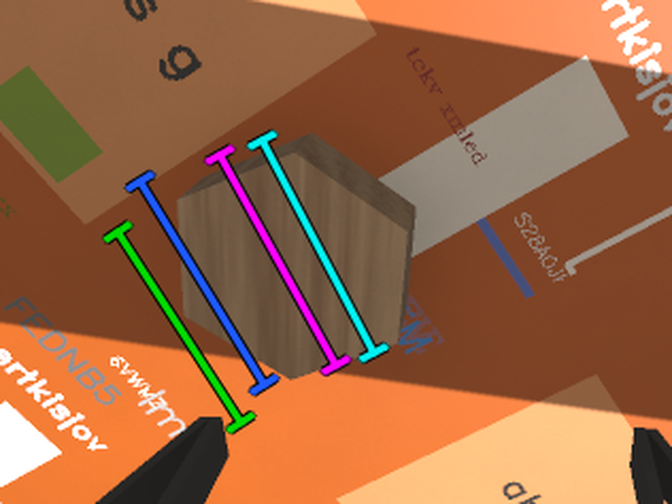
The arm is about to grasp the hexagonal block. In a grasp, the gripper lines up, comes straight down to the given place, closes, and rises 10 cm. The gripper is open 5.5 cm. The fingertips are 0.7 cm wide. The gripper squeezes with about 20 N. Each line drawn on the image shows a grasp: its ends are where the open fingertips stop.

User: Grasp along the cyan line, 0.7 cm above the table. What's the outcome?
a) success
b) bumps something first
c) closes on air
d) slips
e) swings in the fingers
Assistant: a
